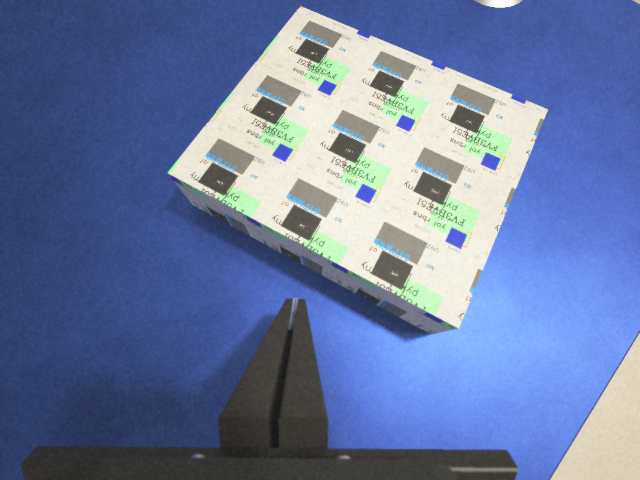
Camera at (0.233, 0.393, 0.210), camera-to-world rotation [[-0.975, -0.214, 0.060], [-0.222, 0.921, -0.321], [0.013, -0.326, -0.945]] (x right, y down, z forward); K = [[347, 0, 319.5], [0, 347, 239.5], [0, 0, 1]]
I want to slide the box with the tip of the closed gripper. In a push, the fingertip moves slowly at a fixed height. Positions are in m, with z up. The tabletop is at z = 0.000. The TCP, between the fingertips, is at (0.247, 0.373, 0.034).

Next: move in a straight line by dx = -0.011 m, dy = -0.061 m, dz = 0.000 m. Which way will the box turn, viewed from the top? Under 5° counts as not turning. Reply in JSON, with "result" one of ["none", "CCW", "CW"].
{"result": "none"}

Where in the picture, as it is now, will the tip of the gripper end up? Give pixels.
(342, 207)

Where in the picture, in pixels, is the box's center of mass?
(361, 159)
